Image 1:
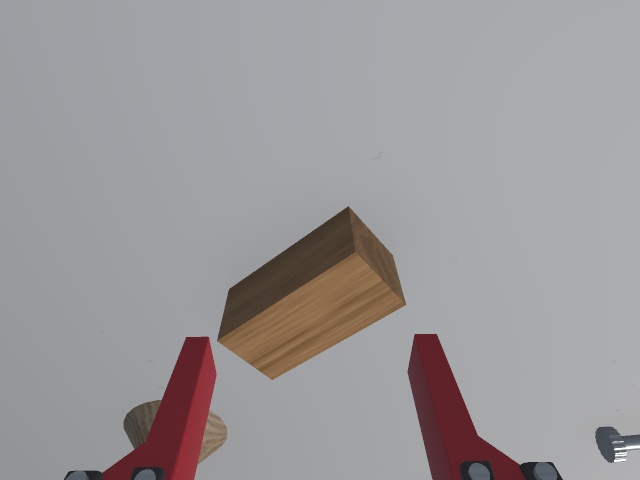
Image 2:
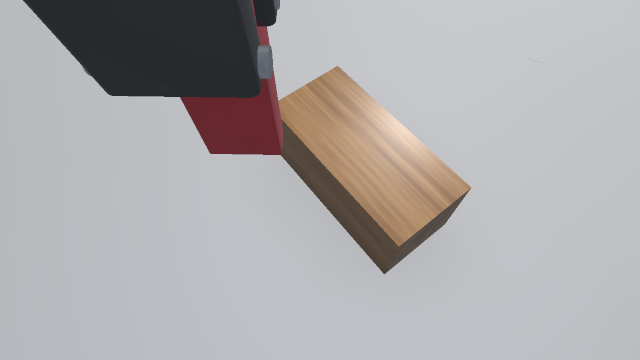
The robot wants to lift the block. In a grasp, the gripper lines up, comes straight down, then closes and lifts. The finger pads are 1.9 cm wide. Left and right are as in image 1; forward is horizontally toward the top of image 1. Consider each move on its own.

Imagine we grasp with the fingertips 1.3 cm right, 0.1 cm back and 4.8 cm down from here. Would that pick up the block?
No.

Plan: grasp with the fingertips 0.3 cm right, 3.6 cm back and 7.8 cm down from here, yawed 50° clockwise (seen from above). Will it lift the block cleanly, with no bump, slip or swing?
Yes

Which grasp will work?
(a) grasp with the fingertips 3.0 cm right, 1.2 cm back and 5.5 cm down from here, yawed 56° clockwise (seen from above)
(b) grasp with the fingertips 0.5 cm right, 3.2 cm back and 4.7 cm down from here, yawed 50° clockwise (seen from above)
(a)
